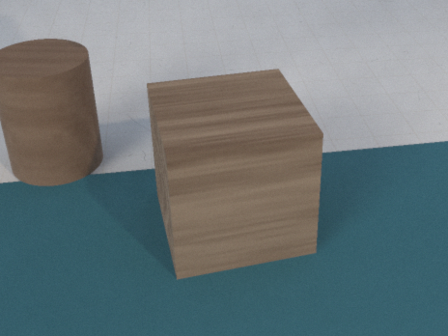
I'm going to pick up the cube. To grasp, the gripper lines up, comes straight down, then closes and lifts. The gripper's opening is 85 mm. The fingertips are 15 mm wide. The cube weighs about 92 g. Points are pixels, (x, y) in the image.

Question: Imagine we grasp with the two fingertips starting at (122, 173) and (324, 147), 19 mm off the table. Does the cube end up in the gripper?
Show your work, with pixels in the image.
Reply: Way in: clear.
The fingers overlap it by 34 mm from their tips.
Width at the pads: 53 mm
Once gripped, the pads press on it head-on.
Weight: about 92 g
Center of mass: (230, 167), 17 mm horizontally from the middle of where it's gripped
The pads can hold that.
Answer: Yes.
